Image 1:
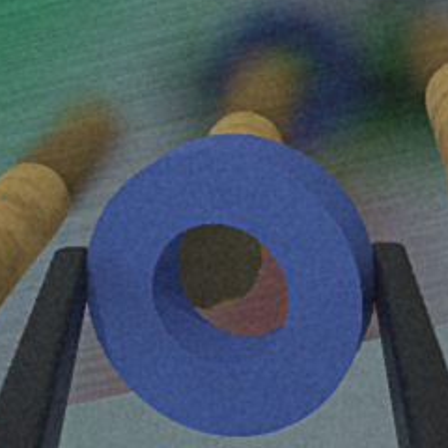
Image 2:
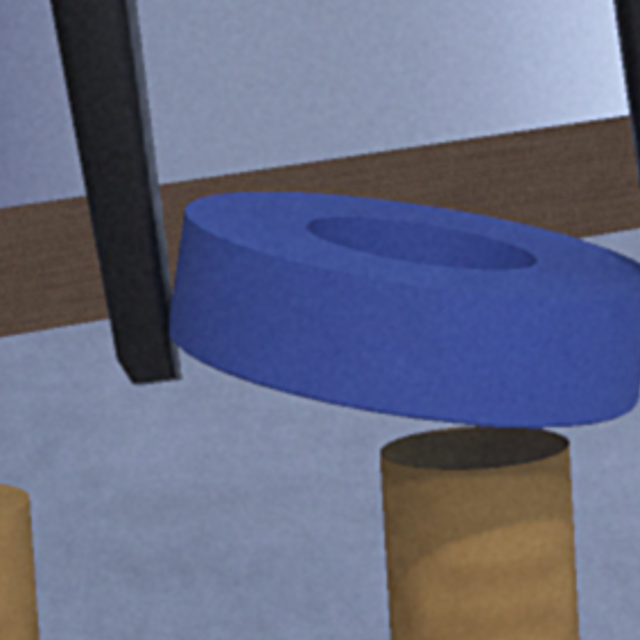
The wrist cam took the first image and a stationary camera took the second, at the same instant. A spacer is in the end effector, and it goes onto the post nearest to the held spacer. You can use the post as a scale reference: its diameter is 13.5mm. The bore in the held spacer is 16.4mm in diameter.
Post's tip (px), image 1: (208, 257)
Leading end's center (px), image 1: (241, 268)
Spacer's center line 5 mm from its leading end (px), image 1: (229, 282)
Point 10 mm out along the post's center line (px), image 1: (199, 284)
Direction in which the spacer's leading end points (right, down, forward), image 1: [0.28, -0.05, 0.96]
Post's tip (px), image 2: (474, 447)
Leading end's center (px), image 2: (402, 365)
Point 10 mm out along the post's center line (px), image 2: (467, 308)
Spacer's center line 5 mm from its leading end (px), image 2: (413, 296)
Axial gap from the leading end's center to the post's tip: 6.3 mm
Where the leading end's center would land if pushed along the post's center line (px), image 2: (407, 452)
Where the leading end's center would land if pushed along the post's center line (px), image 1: (245, 252)

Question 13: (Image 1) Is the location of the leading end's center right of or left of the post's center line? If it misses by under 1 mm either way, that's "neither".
Right

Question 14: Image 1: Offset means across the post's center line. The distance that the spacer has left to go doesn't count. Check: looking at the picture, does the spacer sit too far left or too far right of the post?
Too far right

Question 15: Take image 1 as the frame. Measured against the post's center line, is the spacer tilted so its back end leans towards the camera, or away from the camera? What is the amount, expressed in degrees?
Away, 3.6°

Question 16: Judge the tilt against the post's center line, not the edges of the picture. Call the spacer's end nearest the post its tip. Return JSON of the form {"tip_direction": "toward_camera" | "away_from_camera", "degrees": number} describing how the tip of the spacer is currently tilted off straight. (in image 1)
{"tip_direction": "toward_camera", "degrees": 3.6}

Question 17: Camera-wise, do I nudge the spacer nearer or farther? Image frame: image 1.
farther

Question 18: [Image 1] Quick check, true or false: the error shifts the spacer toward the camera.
True
